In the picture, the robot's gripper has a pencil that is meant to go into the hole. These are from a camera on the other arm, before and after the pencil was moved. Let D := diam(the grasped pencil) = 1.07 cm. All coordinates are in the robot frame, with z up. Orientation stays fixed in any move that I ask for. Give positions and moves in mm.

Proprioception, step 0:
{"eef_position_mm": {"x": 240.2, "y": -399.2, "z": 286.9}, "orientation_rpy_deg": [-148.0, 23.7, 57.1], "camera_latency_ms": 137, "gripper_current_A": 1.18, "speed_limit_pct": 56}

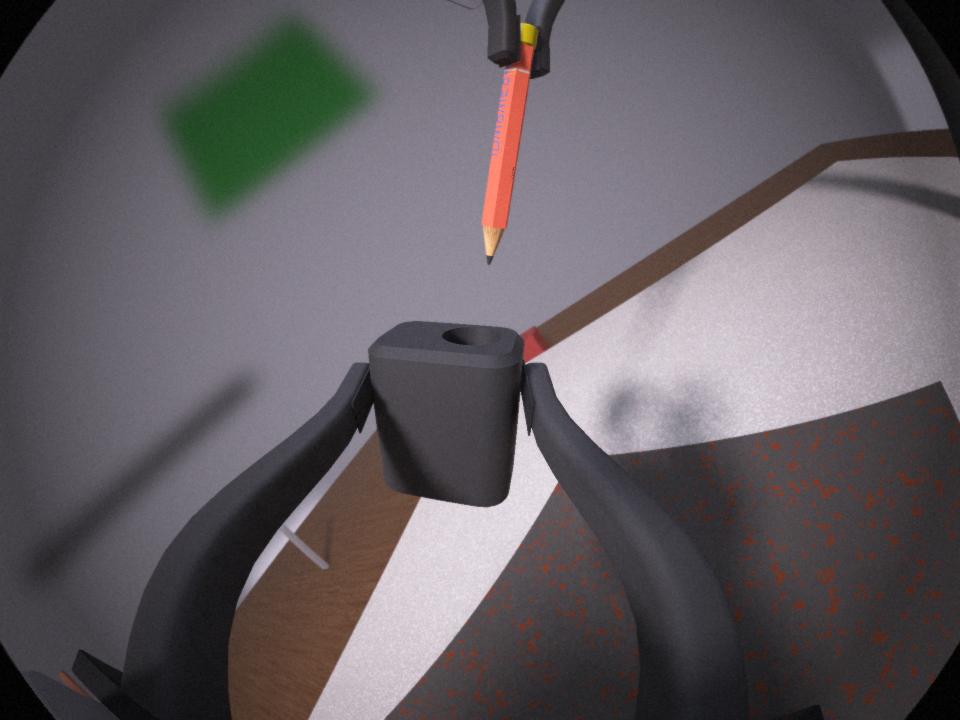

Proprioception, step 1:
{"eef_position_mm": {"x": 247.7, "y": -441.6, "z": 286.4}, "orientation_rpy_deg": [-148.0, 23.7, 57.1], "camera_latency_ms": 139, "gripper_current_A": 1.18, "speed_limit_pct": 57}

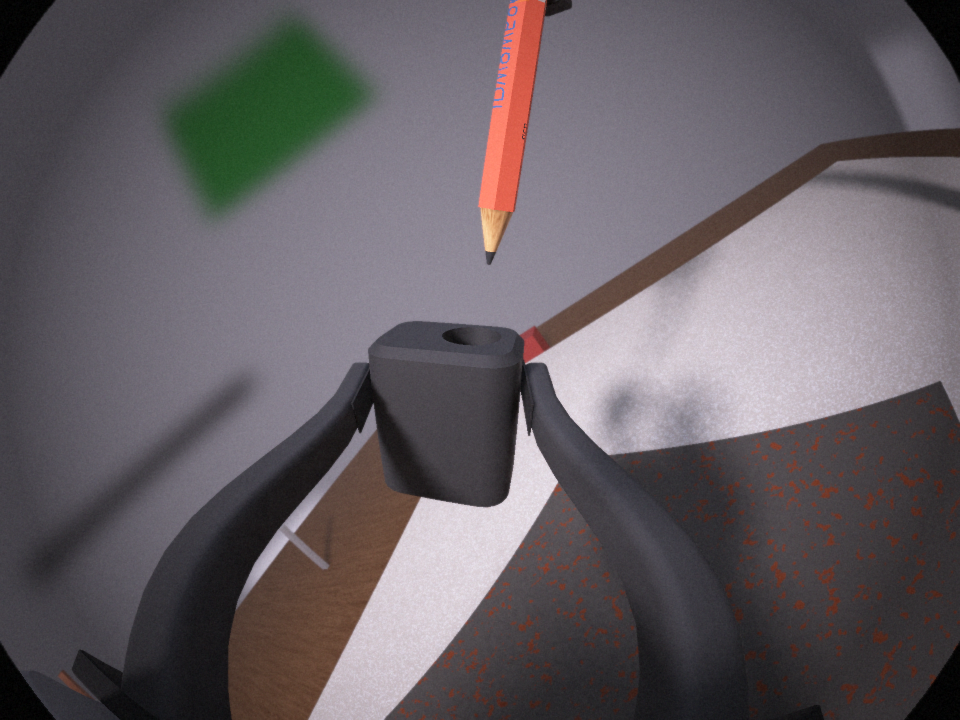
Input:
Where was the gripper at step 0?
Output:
{"x": 240.2, "y": -399.2, "z": 286.9}
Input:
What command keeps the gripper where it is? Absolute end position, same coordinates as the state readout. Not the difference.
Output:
{"x": 247.7, "y": -441.6, "z": 286.4}
